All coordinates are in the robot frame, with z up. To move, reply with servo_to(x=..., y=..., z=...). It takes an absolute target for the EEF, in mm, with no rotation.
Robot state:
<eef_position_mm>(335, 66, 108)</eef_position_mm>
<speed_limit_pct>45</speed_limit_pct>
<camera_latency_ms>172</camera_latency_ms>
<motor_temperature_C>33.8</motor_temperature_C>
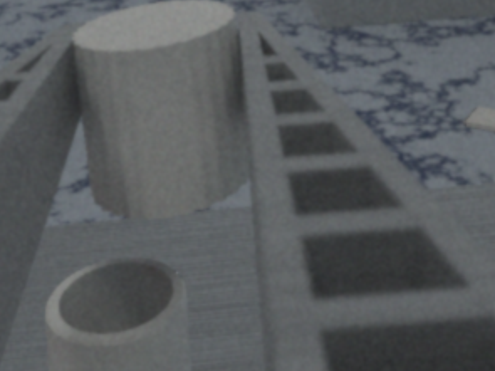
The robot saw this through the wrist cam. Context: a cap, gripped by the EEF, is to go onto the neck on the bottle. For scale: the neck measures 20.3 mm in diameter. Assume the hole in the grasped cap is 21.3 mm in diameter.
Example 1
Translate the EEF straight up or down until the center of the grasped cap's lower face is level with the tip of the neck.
servo_to(x=335, y=66, z=96)

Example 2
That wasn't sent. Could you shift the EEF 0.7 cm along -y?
servo_to(x=335, y=59, z=108)
